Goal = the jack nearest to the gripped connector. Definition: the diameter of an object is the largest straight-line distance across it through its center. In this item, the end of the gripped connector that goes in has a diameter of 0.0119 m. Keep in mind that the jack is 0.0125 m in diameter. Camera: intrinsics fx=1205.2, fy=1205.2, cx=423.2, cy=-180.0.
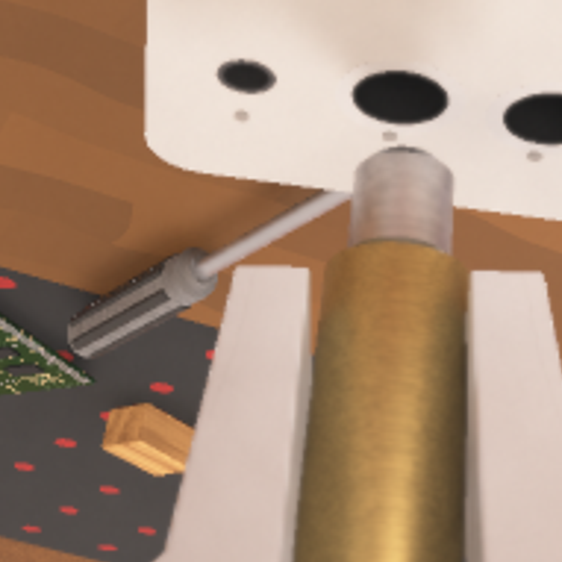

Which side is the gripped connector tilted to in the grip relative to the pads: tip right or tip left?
right
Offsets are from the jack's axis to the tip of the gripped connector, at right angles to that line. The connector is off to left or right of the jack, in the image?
Right
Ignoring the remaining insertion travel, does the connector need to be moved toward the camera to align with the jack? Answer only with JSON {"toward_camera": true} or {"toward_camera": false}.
{"toward_camera": false}
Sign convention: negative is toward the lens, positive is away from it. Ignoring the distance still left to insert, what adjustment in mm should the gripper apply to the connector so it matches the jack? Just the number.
1.8
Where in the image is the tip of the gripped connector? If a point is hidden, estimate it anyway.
[405, 164]
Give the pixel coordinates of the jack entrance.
[400, 98]
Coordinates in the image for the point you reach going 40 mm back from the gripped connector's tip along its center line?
[379, 536]
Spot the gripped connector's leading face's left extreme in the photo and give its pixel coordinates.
[370, 162]
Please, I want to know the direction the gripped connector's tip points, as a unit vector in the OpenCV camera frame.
[0.05, -0.70, 0.72]
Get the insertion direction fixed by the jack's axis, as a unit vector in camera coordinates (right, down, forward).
[0.05, -0.70, 0.72]
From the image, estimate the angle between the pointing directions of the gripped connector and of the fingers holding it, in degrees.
16°
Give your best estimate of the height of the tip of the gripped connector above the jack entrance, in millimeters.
10.3 mm
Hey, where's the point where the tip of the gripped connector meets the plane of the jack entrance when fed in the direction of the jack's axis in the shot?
[410, 91]
